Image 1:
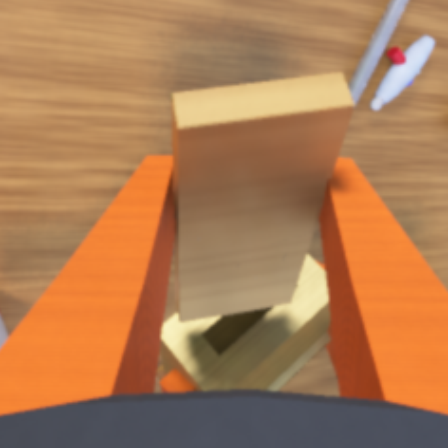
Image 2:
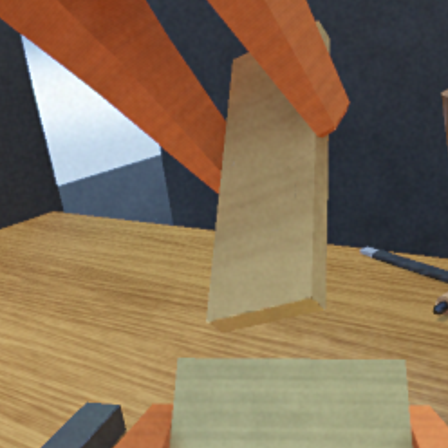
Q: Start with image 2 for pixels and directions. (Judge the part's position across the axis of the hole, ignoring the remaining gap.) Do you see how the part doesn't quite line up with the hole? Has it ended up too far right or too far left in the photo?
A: It's ended up too far left.
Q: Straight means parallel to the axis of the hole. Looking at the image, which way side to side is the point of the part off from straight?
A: Left
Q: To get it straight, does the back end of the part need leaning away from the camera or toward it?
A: Away from the camera
